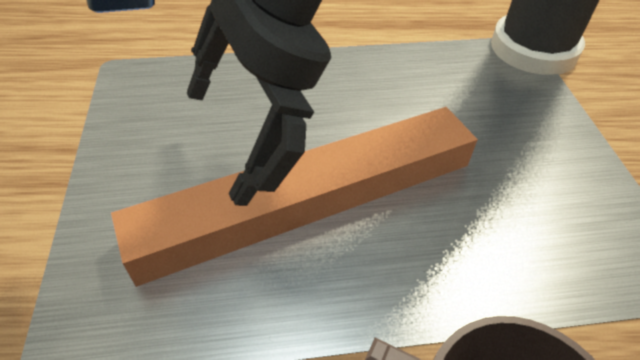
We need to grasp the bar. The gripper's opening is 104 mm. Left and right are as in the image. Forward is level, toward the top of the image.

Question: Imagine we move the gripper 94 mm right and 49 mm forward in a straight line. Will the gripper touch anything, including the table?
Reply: No
